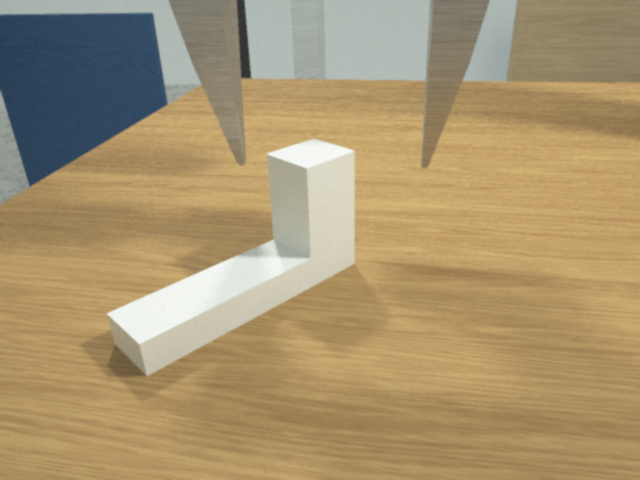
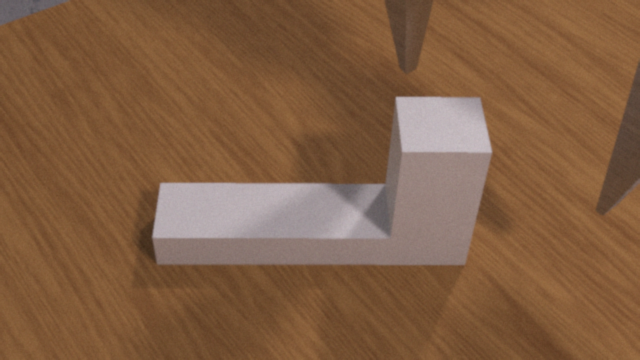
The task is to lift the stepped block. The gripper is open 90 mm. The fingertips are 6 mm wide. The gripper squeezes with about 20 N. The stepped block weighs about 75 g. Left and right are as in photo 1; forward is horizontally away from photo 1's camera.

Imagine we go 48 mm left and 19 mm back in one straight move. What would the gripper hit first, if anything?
The stepped block
